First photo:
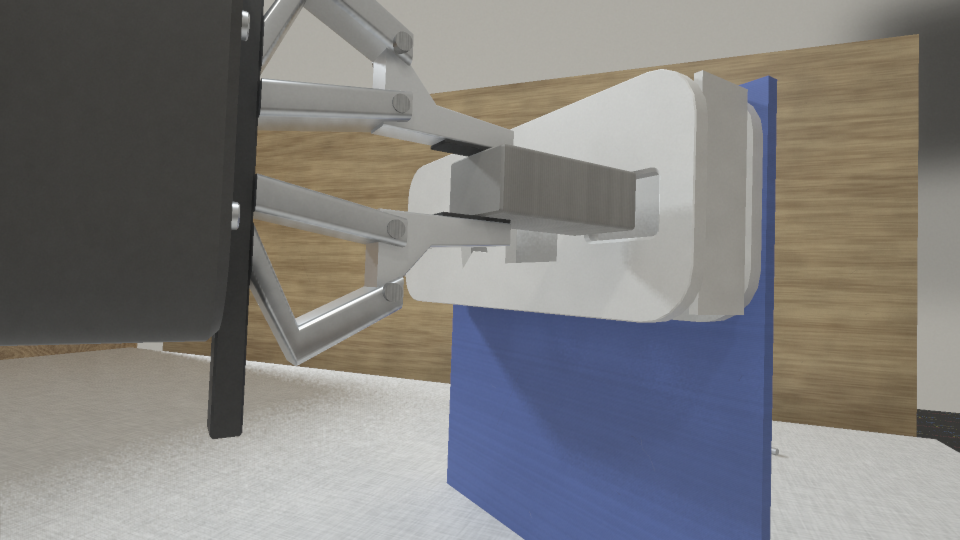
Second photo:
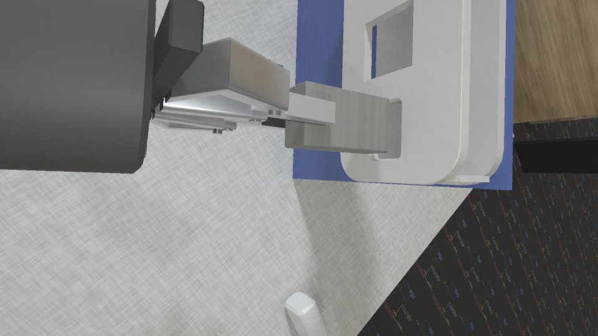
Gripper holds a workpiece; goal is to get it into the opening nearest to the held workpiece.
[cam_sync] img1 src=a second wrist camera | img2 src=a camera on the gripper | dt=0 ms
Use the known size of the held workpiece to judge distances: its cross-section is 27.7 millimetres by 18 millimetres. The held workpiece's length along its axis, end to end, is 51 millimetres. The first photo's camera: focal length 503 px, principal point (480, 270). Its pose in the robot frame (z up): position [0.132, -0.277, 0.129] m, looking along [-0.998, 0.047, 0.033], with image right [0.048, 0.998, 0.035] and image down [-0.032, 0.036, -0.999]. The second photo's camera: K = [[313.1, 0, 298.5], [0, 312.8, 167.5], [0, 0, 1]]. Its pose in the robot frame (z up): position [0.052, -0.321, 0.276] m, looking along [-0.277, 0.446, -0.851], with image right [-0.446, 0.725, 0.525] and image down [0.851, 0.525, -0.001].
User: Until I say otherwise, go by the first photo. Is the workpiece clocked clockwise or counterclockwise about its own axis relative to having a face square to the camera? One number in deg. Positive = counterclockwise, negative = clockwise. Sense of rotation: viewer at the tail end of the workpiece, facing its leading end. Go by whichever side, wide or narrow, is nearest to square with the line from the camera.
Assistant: 13
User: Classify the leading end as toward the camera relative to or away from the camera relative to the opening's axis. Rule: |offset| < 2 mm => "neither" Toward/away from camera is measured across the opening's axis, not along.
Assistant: neither
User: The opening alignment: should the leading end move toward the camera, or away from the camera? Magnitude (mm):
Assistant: Toward, 1 mm
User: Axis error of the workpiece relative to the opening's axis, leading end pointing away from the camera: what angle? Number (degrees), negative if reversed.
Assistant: 0
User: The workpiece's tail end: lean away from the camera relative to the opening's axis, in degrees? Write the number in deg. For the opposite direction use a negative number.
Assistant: 0
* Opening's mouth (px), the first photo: (619, 208)
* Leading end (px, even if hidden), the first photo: (603, 206)
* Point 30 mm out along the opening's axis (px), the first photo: (550, 196)
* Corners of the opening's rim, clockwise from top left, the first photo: (587, 184), (657, 169), (655, 235), (586, 241)
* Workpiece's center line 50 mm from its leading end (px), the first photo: (474, 185)
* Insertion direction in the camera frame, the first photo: [0.84, 0.05, 0.54]
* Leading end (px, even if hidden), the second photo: (376, 127)
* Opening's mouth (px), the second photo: (384, 130)
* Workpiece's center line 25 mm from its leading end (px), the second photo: (339, 122)
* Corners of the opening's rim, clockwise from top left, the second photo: (371, 106), (400, 99), (399, 158), (370, 159)
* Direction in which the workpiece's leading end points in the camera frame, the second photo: [0.85, 0.03, 0.52]
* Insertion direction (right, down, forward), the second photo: [0.85, 0.03, 0.52]
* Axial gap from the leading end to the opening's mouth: 6 mm
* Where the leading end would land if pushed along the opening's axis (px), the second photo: (384, 128)
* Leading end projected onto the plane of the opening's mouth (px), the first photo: (616, 208)
